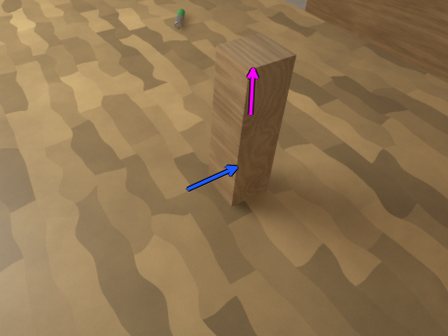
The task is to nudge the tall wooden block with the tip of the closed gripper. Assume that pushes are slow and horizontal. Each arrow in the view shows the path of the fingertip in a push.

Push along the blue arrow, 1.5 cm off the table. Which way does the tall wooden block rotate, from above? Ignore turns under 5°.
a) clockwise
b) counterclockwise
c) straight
a
